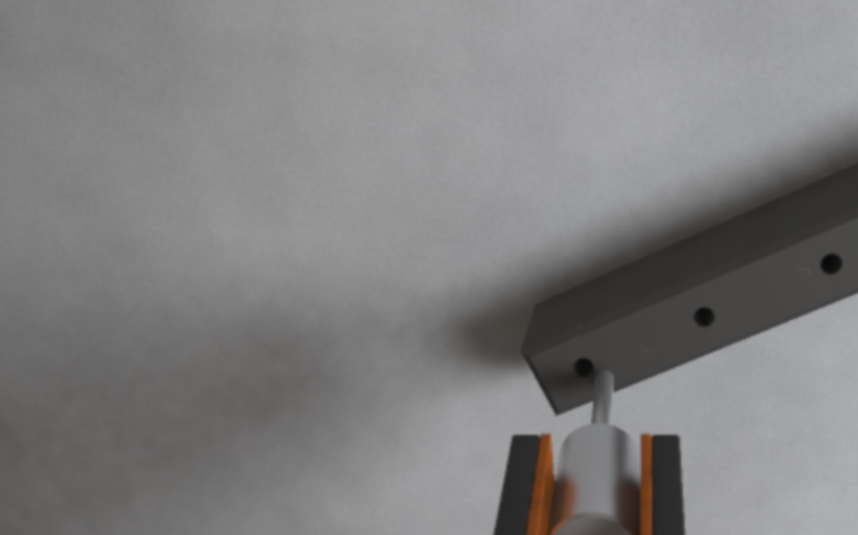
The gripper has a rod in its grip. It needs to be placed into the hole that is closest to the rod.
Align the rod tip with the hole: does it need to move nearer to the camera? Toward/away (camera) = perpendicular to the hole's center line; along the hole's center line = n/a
yes

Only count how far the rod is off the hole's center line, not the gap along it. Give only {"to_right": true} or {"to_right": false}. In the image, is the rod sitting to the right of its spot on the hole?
{"to_right": true}

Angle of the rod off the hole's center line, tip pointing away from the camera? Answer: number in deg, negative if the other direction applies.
0

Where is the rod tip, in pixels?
(604,378)

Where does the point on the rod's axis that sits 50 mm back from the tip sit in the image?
(596,496)

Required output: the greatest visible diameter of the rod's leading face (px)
19 px

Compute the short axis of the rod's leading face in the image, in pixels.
17 px

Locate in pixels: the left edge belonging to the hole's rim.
(573,366)

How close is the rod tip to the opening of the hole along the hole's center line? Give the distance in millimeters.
2 mm

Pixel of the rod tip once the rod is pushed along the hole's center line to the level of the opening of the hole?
(604,374)

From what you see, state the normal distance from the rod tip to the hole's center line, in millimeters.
5 mm
